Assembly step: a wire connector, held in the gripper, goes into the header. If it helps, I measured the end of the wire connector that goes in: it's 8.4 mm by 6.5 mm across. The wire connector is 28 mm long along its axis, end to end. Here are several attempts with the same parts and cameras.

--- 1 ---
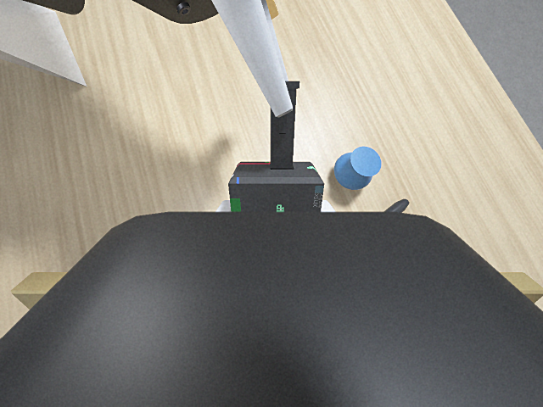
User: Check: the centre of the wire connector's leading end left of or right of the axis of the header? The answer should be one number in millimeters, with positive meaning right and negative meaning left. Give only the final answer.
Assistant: -0.3

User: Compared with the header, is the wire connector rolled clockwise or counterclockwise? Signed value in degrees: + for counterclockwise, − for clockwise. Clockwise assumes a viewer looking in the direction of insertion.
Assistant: 0

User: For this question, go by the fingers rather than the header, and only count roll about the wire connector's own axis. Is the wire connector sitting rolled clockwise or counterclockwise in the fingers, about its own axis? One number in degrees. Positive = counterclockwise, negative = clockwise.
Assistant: 9
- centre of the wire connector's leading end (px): (281, 166)
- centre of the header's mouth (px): (281, 166)
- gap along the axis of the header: 0.2 mm

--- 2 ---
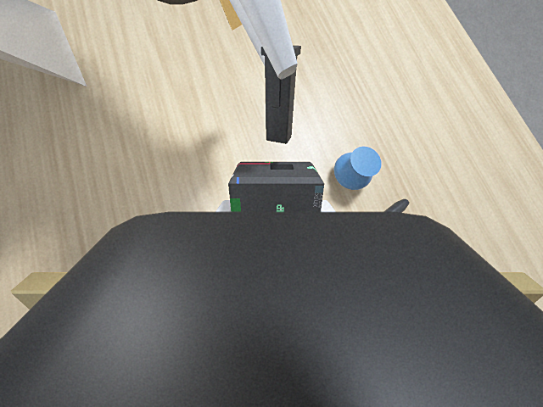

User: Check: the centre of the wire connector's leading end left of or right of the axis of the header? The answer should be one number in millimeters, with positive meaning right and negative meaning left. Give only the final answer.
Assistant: -1.4

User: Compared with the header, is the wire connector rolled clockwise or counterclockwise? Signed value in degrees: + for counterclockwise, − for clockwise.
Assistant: -20

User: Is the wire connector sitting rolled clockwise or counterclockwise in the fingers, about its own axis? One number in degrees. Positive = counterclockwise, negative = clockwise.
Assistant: -20
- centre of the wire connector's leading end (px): (278, 138)
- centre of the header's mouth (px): (281, 166)
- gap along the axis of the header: 9.9 mm
